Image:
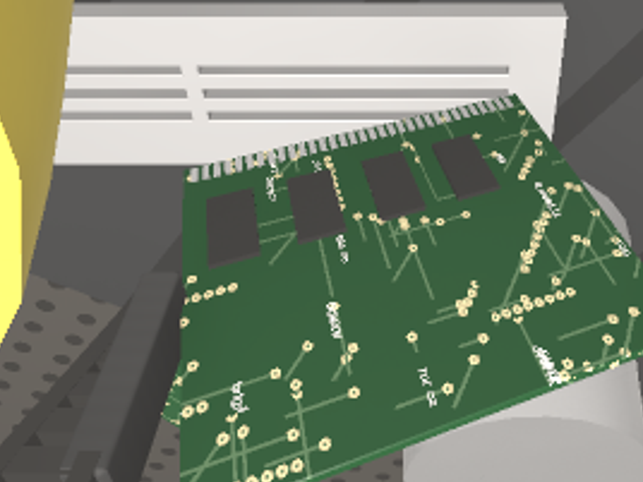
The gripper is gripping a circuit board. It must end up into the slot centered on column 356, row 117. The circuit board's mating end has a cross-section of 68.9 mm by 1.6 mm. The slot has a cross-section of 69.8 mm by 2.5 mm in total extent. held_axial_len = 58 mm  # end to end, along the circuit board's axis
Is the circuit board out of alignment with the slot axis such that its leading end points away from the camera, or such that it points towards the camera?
away
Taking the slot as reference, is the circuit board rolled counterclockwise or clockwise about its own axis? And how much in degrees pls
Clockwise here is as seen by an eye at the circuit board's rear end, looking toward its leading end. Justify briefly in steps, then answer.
Across its leading end, its midline runs from (191, 170) to (509, 97)
Matched to the slot, that would run from (191, 170) to (509, 97)
So it's rolled about 0°
Answer: 0°
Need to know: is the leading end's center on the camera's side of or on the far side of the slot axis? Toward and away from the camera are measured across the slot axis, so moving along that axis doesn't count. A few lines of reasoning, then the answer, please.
Leading end at (362, 131), slot at (356, 117)
Gap along the axis ≈ 16.0 mm
Pushed straight in, it lands at (368, 80)
Its miss has a component of 37.5 px towards the camera
Scale that way ≈ 3.33 px/mm
Offset = 37.5 / 3.33 = 11.3 mm
Answer: camera's side
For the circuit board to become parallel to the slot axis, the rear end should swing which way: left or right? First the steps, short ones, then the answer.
Leading end at (362, 131)
50 mm back along its center line: (447, 364)
If it were straight, that would be at (327, 396)
The difference has a component of 114.1 px right
At about 7.32 px/mm, that's 114.1 / 7.32 = 15.6 mm
Its rear end leans asin(15.6 / 50) = 18° that way, so its leading end points left
Answer: left
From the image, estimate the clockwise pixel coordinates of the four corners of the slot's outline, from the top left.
(208, 112), (503, 112), (503, 121), (210, 121)
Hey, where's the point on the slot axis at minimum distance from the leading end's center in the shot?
(349, 169)
